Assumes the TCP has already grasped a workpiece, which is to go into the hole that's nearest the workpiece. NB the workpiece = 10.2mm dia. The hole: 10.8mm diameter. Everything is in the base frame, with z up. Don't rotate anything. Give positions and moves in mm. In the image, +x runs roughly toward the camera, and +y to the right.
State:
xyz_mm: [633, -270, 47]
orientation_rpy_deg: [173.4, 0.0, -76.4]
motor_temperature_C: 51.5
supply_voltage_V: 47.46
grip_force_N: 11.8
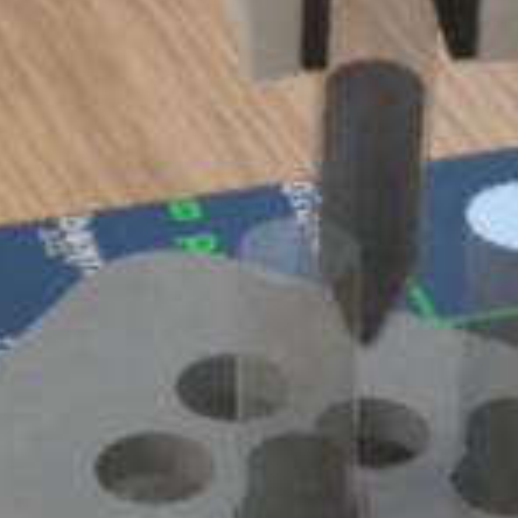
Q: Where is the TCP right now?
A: [633, -270, 47]
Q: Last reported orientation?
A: [173.4, 0.0, -76.4]
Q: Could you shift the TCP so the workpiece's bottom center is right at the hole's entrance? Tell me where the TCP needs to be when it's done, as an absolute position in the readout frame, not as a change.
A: [637, -269, 40]
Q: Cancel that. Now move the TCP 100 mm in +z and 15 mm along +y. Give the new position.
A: [633, -255, 147]
